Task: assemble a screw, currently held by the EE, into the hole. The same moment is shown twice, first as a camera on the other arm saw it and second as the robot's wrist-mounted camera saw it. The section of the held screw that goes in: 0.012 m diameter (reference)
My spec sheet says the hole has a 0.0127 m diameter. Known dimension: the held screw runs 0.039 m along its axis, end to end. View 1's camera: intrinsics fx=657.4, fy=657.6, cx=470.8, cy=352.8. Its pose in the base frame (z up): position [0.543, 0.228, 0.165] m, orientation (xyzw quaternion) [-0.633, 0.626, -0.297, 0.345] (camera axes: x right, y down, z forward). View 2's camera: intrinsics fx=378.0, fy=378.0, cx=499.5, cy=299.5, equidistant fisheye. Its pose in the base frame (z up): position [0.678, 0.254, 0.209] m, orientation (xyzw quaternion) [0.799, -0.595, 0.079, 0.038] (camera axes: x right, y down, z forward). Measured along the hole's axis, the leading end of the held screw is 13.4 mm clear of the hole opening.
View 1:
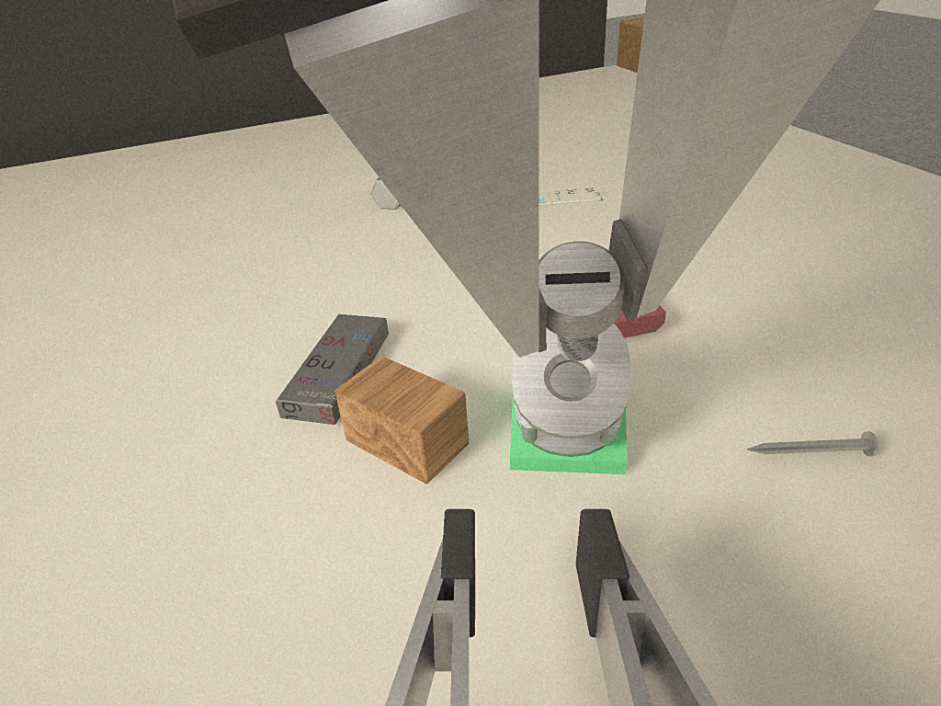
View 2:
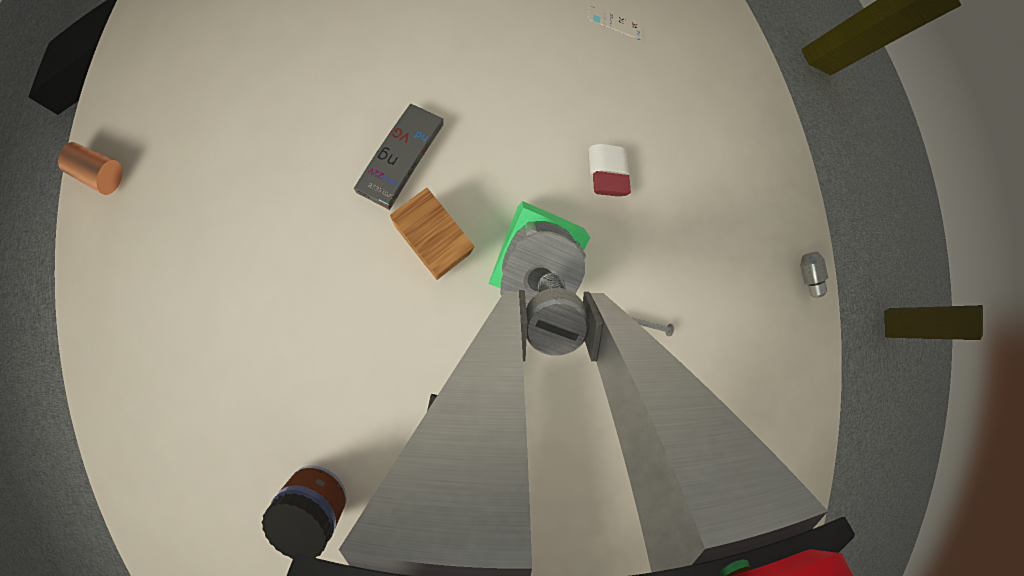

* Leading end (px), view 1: [577, 343]
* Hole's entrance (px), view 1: [570, 376]
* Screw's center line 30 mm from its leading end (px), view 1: [577, 296]
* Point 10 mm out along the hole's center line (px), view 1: [571, 363]
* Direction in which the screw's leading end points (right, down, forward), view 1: [0.15, 0.39, 0.91]
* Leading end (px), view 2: [551, 284]
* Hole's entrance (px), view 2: [541, 281]
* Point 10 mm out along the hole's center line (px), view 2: [542, 290]
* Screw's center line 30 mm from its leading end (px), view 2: [555, 317]
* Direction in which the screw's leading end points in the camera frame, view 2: [0.07, -0.44, 0.90]
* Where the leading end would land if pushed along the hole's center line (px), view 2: [548, 273]
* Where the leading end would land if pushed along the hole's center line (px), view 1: [575, 361]
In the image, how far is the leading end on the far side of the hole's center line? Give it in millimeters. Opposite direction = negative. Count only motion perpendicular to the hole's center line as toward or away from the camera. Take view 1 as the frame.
5.1
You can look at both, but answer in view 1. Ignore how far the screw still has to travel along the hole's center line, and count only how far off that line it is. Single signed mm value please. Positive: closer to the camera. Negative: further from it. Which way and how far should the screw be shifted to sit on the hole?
5.1
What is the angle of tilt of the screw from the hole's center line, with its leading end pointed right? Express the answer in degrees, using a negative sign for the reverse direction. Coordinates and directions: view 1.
2
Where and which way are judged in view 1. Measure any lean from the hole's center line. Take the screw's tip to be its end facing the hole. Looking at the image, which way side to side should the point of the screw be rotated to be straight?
Left
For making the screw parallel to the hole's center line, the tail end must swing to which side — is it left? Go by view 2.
No
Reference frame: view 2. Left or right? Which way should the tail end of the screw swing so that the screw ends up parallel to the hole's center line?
Right
